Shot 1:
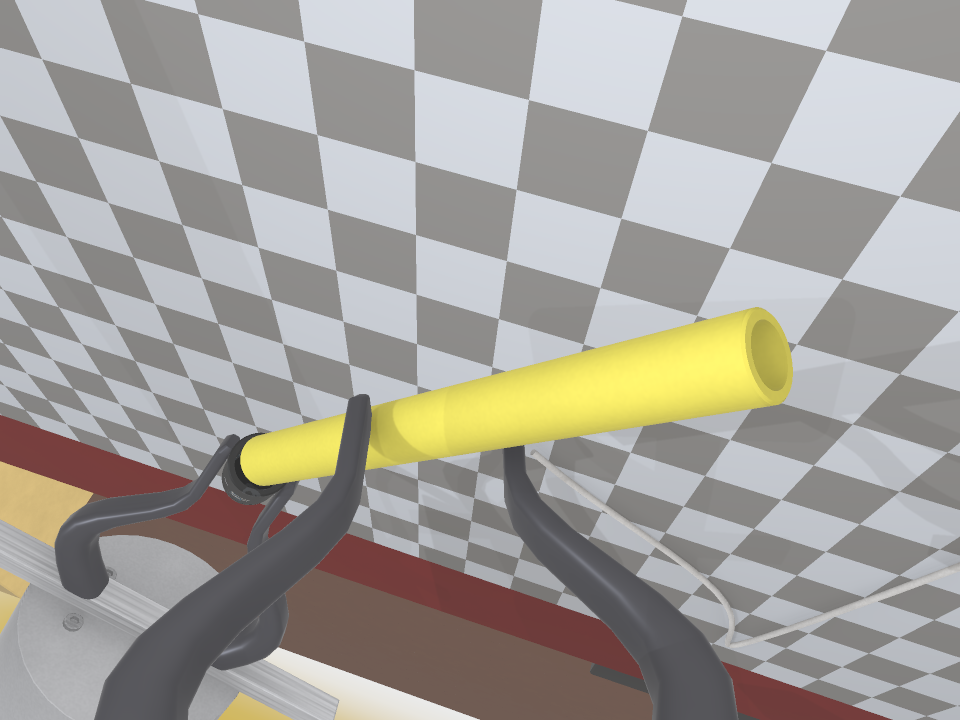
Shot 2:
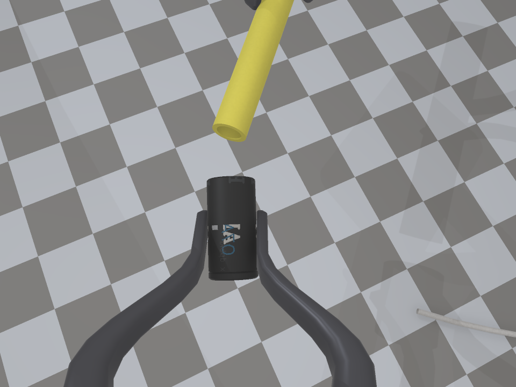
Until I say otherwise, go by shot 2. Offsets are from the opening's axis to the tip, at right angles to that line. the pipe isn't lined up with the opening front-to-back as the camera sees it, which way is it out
forward, toward the camera
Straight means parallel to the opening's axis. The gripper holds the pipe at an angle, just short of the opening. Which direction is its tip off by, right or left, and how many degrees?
Left, 20 degrees
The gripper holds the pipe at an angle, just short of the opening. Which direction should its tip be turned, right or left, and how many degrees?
Right, 20 degrees
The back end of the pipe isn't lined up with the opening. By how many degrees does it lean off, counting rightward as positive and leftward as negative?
+20°
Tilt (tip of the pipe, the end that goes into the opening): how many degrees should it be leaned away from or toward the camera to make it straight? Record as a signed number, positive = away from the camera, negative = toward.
10°
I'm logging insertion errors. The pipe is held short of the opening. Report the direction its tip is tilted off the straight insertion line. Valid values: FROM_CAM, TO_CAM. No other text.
TO_CAM
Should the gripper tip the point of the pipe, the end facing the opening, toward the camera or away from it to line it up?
Away from it
